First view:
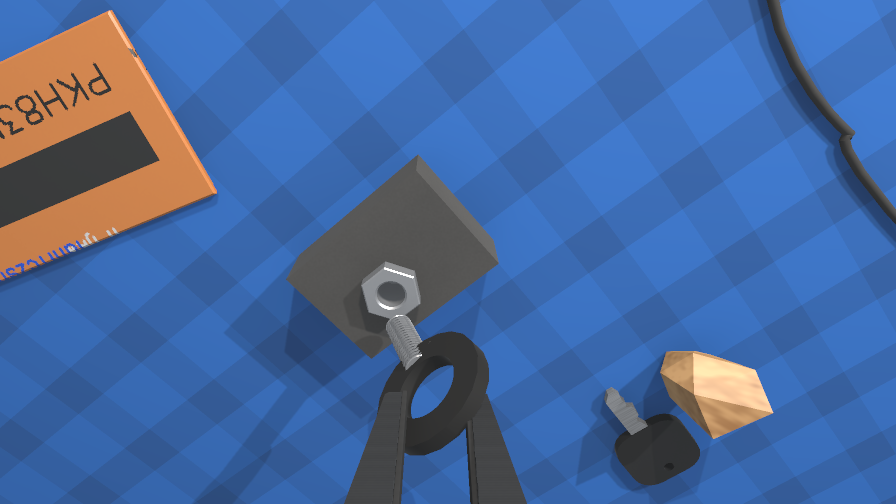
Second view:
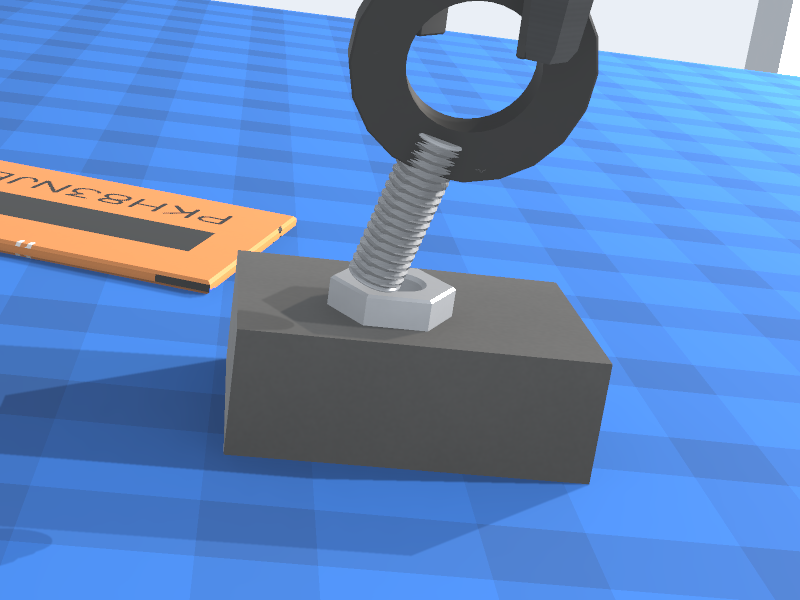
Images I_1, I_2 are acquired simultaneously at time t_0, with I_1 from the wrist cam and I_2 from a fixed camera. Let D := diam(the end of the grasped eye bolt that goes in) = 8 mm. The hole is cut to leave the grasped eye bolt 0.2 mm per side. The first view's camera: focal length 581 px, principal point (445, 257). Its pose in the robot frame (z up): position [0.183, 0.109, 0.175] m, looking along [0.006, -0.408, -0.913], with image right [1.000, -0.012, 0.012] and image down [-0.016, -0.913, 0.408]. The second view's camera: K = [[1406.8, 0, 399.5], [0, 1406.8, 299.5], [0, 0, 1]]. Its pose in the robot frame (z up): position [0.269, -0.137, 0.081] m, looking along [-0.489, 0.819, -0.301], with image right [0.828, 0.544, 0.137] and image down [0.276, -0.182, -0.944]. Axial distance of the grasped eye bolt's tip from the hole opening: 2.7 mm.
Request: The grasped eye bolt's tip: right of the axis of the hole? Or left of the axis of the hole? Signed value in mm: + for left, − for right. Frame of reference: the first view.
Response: -3.4

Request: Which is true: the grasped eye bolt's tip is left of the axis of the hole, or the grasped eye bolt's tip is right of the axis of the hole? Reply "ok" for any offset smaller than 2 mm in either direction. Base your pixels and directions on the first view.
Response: right

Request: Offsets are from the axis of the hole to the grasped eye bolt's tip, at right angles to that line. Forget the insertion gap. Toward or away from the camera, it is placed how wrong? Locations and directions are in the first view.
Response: Too far away from the camera

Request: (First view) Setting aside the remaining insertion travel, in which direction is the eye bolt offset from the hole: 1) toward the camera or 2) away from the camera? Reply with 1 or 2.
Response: 2

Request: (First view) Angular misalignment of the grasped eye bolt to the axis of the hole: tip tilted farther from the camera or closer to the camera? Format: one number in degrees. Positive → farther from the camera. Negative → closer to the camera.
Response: 3

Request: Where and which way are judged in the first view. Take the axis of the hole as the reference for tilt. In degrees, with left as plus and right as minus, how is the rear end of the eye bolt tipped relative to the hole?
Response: -17°

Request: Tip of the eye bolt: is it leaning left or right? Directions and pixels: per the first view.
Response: Left.

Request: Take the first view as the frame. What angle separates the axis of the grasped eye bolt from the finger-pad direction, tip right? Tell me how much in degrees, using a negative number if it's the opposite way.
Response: -18
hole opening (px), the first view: (390, 295)
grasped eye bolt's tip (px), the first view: (398, 325)
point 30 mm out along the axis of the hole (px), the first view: (381, 352)
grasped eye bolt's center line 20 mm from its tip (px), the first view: (416, 361)
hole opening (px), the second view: (394, 280)
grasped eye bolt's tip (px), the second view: (374, 277)
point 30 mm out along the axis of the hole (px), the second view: (423, 73)
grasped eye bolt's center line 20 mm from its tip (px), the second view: (431, 151)
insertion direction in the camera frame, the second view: [-0.14, 0.94, 0.30]
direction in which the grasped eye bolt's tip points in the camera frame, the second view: [-0.38, 0.82, 0.43]
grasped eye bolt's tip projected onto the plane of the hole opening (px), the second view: (371, 295)
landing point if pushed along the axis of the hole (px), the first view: (399, 321)

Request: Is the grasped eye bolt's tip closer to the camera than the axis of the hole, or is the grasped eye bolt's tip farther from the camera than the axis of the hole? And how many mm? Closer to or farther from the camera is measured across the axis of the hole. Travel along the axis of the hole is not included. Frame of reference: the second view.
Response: 8.5 mm closer

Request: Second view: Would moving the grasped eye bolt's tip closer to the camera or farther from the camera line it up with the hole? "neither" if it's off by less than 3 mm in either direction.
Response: farther
